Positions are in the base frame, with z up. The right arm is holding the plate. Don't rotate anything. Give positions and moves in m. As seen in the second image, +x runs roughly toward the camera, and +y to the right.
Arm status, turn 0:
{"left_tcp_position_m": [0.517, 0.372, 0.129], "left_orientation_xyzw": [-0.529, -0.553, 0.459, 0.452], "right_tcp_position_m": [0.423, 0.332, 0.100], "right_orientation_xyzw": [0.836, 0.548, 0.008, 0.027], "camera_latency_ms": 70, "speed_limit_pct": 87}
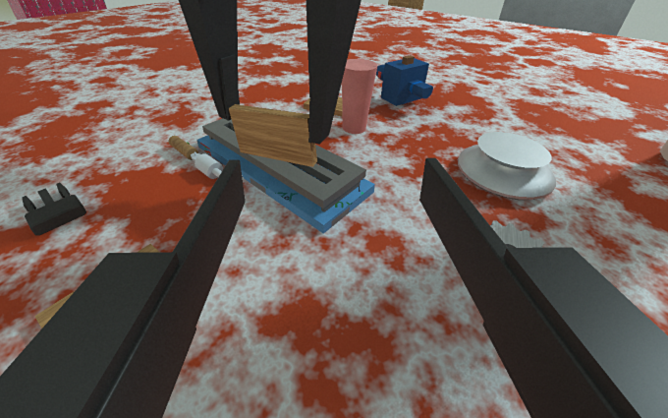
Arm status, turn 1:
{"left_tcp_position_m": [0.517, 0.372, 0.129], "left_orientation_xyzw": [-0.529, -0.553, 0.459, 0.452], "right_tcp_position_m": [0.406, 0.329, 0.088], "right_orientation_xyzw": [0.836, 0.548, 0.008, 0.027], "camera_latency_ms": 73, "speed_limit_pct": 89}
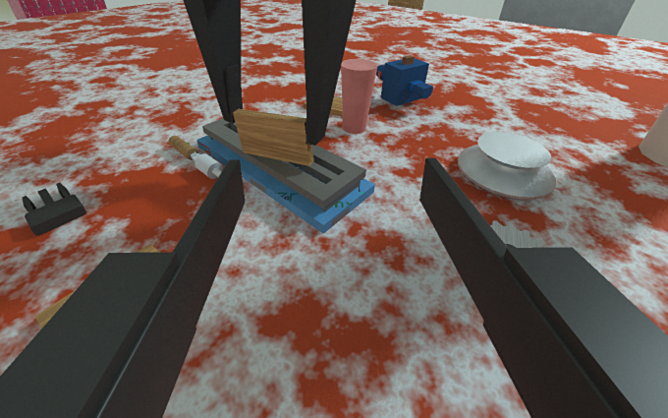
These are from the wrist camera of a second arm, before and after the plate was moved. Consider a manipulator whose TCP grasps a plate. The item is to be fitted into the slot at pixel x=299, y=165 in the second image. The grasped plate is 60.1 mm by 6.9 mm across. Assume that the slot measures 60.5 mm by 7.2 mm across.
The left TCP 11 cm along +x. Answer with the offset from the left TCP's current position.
[0.110, 0.000, 0.000]
